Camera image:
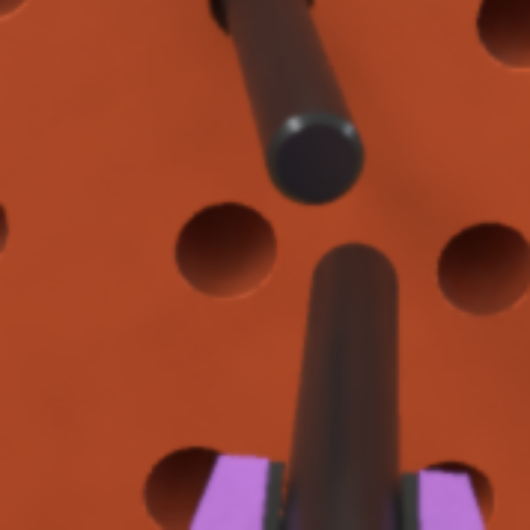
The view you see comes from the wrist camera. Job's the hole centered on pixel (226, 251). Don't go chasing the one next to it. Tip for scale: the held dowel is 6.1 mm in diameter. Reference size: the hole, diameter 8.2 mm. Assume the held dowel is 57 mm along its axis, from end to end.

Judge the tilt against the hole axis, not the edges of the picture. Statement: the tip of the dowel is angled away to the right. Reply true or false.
true

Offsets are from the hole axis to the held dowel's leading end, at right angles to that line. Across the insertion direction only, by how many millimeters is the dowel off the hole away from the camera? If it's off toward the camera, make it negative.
-4.3 mm

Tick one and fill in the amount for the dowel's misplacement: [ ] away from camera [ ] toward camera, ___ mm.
Toward camera, 4.3 mm

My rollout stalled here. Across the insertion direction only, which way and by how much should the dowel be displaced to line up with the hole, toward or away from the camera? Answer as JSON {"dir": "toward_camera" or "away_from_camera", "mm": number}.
{"dir": "away_from_camera", "mm": 4.3}

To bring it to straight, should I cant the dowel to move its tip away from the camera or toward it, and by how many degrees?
Tip toward the camera, 9.0°

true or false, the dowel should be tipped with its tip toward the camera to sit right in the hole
true

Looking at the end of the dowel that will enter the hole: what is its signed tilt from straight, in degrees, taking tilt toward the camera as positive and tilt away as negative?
-9.0°

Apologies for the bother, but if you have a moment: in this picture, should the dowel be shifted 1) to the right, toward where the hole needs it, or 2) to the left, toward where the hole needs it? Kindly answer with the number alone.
2

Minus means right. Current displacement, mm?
-8.7 mm
